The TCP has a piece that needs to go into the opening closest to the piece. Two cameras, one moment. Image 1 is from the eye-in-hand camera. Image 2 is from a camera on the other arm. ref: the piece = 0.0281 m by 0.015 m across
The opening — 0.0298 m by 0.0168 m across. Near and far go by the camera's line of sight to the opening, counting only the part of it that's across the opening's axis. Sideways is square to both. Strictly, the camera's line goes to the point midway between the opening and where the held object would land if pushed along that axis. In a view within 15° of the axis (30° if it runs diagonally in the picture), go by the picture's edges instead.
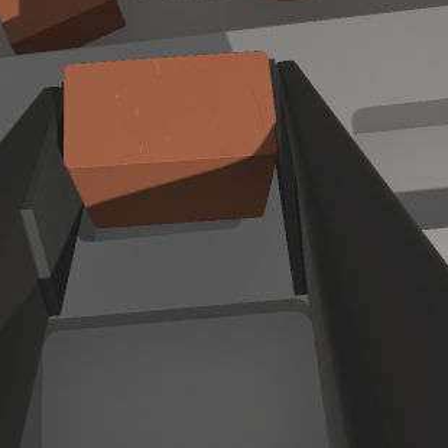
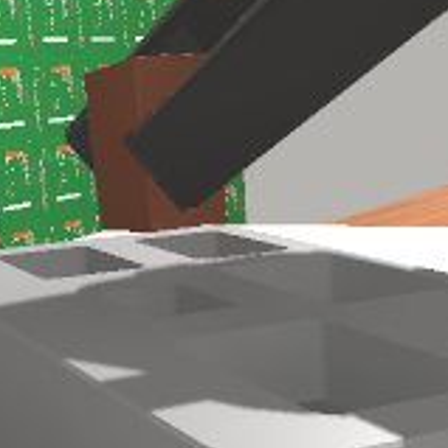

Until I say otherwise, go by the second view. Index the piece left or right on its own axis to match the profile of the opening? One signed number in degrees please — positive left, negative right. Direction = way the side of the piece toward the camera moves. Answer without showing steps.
0
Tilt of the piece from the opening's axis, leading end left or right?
right
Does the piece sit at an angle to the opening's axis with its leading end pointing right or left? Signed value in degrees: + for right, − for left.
3
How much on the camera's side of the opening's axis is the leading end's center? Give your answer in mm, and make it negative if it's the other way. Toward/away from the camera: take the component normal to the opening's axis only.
-5.6
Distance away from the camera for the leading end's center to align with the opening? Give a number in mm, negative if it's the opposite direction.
-5.6
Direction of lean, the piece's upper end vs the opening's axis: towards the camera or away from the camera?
away
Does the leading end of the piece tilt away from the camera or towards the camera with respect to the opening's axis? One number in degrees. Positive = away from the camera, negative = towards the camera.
-5
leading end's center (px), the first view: (176, 179)
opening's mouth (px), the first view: (157, 190)
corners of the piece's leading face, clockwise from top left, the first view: (92, 142), (255, 131), (265, 217), (93, 229)
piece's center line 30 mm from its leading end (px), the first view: (168, 108)
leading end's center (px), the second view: (162, 227)
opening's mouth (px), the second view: (165, 299)
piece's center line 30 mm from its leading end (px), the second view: (144, 66)
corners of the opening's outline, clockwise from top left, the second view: (95, 293), (175, 282), (241, 305), (154, 318)
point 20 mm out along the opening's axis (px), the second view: (158, 192)
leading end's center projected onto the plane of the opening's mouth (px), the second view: (166, 293)
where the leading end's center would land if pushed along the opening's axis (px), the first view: (185, 199)
